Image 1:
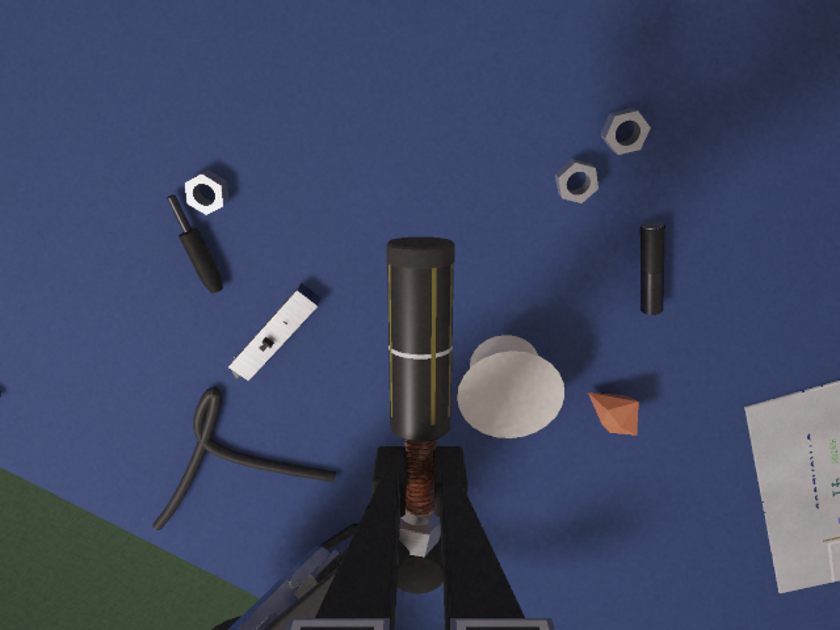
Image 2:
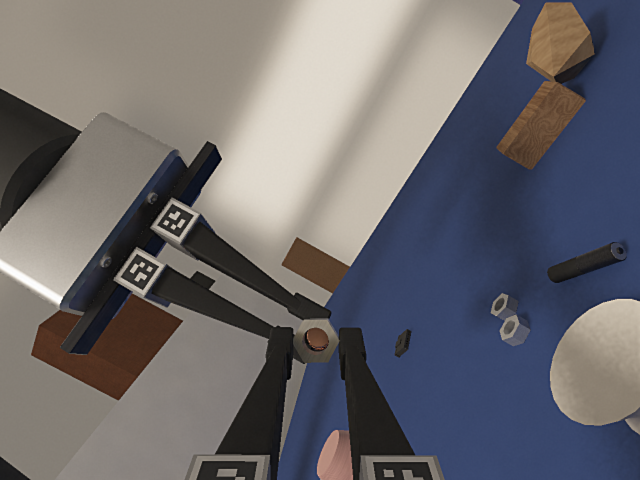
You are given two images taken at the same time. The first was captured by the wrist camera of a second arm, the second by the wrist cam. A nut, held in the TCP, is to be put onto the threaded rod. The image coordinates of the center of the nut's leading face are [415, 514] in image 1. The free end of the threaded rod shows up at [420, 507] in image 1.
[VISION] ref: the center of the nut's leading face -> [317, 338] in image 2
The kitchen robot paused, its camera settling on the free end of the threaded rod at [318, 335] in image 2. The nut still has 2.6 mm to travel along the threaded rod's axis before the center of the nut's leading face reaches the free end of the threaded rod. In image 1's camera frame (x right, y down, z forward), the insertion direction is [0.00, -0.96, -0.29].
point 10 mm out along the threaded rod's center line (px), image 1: [420, 534]
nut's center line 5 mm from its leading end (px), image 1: [412, 527]
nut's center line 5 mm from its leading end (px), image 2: [316, 340]
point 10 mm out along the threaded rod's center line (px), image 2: [319, 333]
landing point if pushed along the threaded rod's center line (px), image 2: [317, 339]
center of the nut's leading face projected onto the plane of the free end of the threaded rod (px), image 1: [415, 506]
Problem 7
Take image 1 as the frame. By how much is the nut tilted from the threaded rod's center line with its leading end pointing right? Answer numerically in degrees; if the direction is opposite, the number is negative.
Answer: 11
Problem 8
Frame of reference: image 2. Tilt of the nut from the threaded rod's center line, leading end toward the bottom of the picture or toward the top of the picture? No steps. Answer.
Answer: up
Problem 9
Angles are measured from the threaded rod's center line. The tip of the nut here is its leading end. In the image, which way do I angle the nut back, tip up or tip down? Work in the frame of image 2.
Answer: Tip down
